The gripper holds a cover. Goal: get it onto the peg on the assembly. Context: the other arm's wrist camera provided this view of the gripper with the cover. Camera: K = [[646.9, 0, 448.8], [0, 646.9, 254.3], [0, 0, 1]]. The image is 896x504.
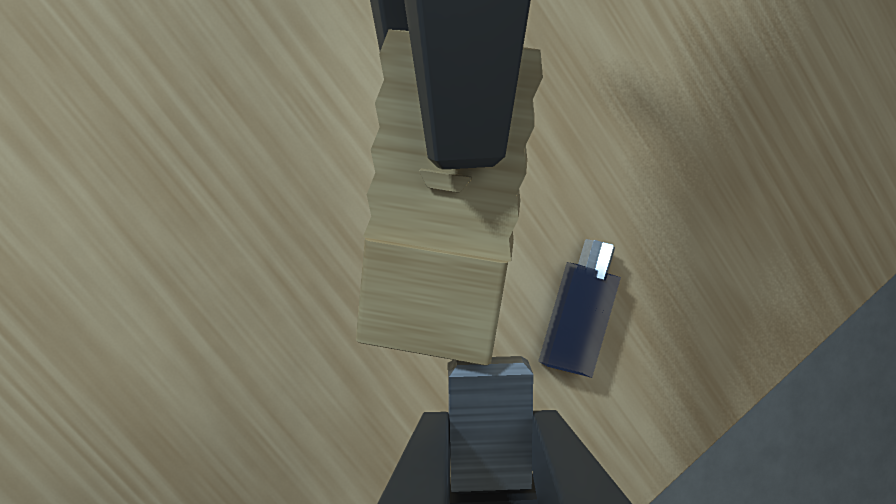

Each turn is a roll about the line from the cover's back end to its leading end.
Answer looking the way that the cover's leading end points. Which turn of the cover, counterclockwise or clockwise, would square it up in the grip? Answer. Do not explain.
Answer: counterclockwise
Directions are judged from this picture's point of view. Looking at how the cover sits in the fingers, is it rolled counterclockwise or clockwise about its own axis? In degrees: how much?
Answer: 23.1° clockwise
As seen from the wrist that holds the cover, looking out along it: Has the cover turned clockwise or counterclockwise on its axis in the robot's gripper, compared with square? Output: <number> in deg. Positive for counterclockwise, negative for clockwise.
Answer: -23.1
